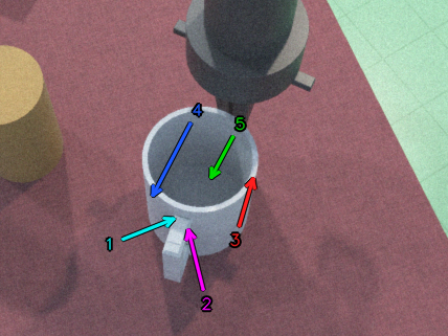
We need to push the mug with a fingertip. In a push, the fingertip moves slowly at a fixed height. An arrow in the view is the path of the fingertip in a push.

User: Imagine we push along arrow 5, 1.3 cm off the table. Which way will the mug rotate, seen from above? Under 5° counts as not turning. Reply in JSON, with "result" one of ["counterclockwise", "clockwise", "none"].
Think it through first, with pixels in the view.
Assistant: The push goes from [232, 137] to [211, 177].
In the view, it goes mostly down.
The center of mass is at [196, 195]. Projected to the push's height, it's at [195, 209].
The push's line passes through the center of mass.
Pushing down, through the center of mass, slides it with almost no turn.
Answer: {"result": "none"}
